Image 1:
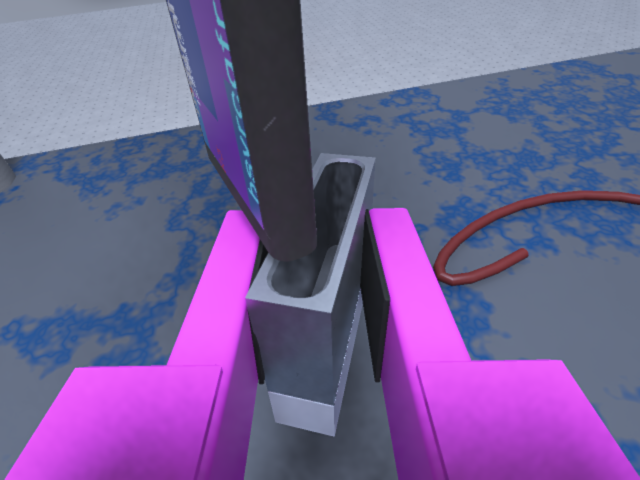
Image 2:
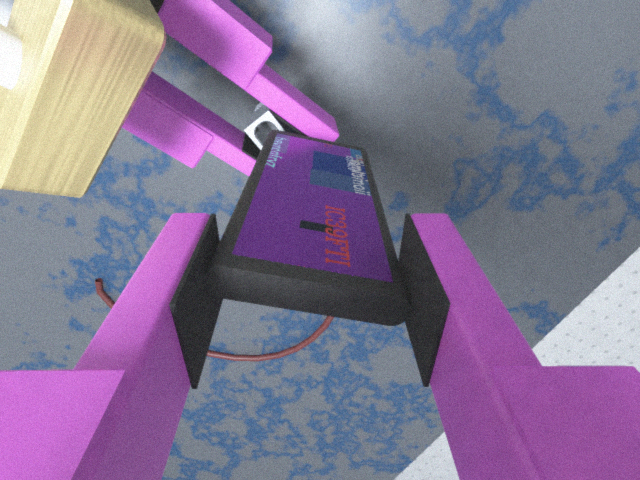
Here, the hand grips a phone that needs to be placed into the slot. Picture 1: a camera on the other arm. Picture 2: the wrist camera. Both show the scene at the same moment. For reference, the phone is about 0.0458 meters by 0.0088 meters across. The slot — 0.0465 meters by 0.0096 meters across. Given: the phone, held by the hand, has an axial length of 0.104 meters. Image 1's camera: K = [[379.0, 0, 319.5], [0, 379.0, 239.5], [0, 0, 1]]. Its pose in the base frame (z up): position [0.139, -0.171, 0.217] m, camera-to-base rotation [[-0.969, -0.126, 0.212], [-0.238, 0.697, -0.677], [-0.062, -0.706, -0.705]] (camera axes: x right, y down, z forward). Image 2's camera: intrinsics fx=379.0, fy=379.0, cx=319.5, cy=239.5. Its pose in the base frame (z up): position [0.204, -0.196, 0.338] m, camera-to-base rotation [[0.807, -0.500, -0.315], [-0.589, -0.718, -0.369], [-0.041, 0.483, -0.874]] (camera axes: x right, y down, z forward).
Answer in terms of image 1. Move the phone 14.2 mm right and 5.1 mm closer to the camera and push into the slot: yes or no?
No. Turn the phone 42 deg clockwise, as seen from its tail end. Then make that move, and push it straight in.

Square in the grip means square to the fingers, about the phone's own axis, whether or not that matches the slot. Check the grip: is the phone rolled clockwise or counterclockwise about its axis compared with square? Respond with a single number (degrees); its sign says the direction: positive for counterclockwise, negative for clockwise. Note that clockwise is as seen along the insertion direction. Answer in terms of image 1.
-11
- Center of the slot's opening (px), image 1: (324, 212)
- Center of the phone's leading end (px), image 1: (254, 192)
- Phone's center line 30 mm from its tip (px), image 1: (223, 35)
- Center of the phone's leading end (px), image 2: (317, 148)
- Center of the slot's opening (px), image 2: (292, 164)
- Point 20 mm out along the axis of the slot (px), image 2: (289, 182)
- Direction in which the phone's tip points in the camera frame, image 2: [0.01, -0.52, 0.85]
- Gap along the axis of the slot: 3.3 mm
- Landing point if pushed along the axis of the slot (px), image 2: (317, 145)
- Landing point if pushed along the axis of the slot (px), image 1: (256, 205)
